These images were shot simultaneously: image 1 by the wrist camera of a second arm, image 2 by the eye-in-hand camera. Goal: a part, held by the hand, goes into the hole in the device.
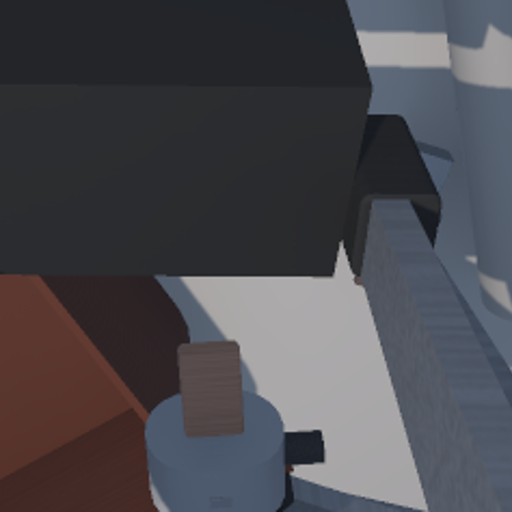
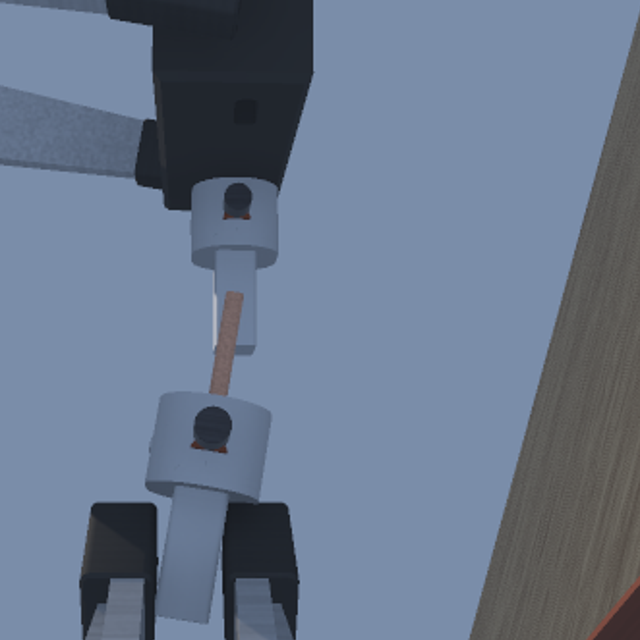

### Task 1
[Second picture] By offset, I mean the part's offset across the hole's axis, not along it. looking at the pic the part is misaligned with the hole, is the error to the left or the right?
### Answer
to the left
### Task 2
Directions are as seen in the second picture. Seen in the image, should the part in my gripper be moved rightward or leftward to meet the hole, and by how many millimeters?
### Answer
Rightward, 1.9 mm
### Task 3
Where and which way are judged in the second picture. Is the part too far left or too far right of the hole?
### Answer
left
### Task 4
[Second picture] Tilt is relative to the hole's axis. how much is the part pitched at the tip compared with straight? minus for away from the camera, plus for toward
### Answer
-7°
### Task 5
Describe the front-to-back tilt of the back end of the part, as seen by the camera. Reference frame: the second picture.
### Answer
Leaning toward the camera
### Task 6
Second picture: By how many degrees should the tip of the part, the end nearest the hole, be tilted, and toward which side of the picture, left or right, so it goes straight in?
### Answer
9° to the left
